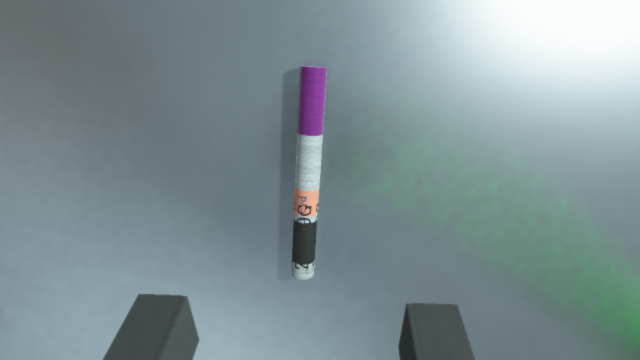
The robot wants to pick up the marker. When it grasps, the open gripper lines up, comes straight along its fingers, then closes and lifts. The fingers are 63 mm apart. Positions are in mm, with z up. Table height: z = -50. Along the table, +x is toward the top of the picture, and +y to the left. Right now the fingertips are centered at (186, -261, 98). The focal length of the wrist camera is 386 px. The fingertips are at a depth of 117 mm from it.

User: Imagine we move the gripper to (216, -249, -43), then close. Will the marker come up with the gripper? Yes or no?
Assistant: Yes
